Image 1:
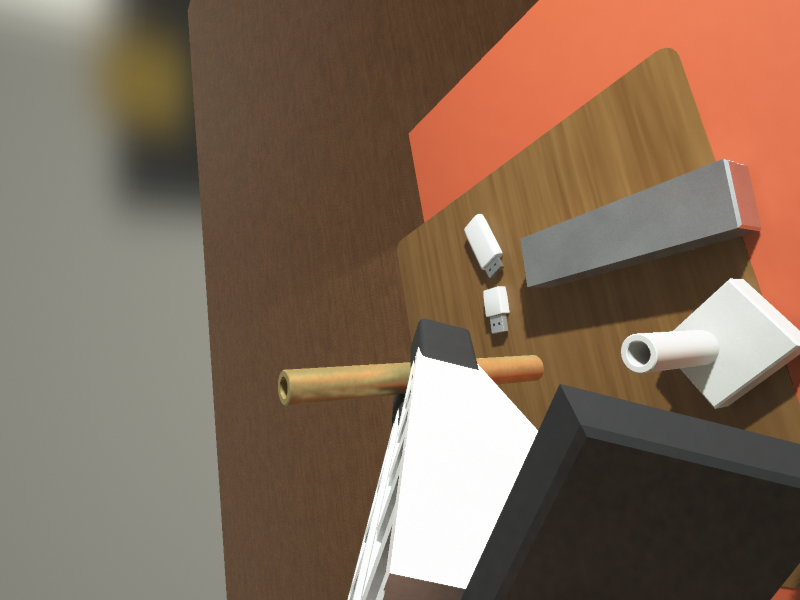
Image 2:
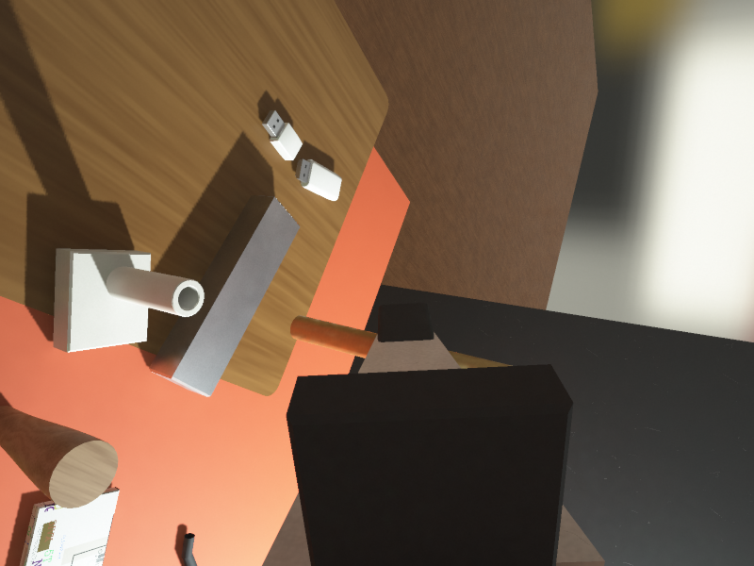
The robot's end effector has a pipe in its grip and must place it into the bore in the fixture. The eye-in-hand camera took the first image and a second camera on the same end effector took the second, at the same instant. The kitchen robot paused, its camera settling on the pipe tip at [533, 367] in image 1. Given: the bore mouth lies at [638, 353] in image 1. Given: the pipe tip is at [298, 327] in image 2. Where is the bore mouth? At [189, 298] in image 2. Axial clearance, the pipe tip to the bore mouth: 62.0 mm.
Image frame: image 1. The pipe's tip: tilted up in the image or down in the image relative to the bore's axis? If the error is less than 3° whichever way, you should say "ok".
ok
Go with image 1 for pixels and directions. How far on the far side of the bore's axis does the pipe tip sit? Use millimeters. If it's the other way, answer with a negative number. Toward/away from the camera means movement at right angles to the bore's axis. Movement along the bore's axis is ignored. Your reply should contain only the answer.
-1.9
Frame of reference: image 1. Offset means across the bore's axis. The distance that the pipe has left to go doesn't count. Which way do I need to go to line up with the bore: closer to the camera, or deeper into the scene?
Deeper into the scene.
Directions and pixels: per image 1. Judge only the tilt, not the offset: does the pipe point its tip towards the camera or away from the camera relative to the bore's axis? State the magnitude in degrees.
1° away
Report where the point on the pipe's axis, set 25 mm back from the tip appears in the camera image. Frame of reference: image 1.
[476, 372]
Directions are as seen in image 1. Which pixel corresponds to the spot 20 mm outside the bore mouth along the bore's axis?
[606, 356]
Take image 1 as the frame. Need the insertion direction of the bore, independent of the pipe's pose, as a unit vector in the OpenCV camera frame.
[0.84, 0.00, 0.54]
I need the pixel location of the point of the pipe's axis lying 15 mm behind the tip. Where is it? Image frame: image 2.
[333, 336]
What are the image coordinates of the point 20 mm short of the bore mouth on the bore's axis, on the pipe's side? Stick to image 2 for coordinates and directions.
[221, 305]
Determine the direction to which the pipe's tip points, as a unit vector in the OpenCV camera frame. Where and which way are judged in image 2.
[-0.85, -0.15, 0.51]
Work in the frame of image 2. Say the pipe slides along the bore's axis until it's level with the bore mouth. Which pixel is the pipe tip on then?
[184, 300]
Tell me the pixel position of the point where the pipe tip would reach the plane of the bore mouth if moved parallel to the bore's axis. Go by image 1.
[643, 356]
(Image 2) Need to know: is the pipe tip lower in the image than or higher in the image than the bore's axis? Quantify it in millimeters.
1.4 mm lower
